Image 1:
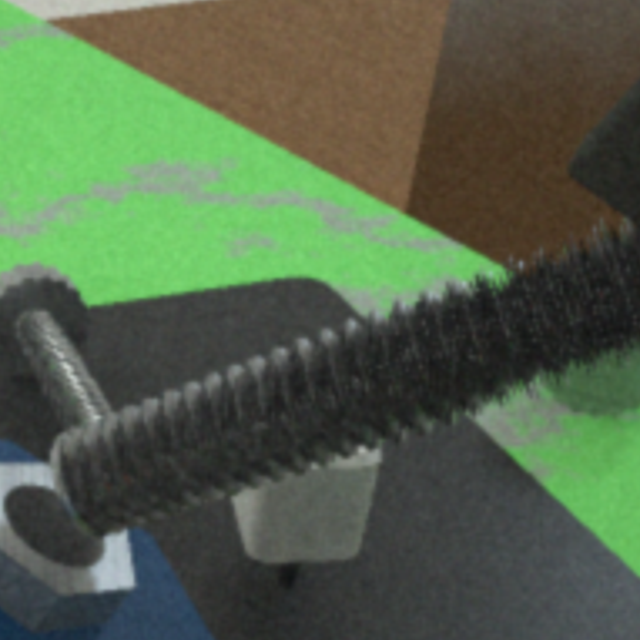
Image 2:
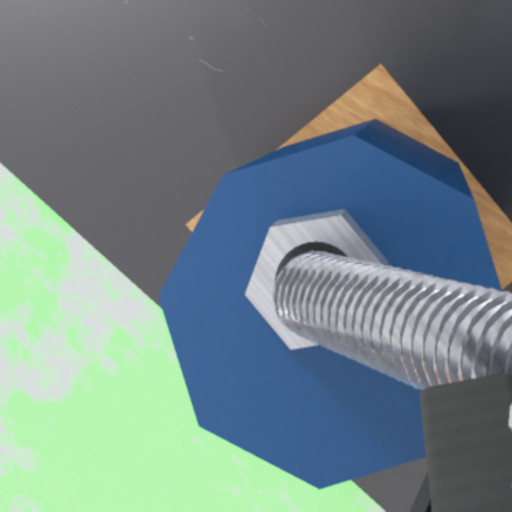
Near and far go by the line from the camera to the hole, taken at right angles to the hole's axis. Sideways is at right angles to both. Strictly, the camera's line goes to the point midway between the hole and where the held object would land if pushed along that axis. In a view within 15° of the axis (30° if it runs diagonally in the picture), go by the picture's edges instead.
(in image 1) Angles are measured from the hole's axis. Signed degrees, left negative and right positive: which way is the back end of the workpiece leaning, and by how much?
+31°

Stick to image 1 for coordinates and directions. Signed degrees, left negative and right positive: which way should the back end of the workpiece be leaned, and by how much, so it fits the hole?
-31°

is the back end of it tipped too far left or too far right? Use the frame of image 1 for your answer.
right

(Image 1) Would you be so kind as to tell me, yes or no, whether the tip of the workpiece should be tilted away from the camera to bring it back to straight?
No

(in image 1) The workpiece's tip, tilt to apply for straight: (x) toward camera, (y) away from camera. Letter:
x

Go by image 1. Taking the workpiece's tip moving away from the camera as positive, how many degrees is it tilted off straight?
4°
